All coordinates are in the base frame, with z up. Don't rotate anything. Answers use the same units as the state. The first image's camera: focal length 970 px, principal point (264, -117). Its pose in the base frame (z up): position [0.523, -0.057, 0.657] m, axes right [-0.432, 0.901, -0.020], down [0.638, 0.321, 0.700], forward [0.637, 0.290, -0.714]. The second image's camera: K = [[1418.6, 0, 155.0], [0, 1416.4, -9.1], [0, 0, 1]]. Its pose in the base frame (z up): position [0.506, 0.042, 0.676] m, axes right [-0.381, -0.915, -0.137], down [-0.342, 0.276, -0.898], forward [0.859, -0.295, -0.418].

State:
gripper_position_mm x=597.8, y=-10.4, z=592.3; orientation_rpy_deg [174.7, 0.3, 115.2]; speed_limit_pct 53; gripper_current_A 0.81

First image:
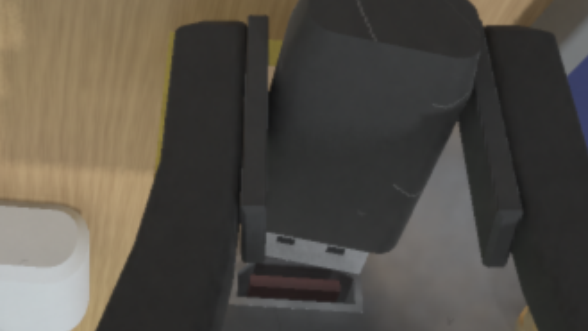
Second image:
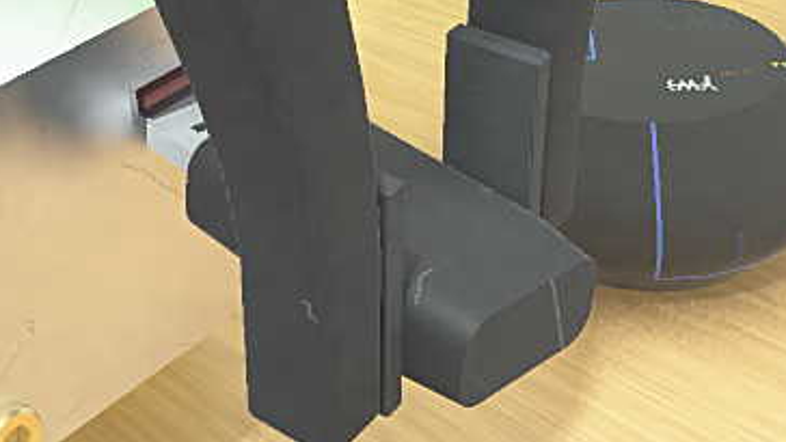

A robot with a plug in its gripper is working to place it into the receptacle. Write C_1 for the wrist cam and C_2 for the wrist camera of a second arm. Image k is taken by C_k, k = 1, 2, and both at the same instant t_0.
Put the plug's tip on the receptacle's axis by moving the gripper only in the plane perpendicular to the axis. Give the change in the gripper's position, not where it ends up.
x=0.3, y=-0.8, z=3.5
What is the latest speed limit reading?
53%
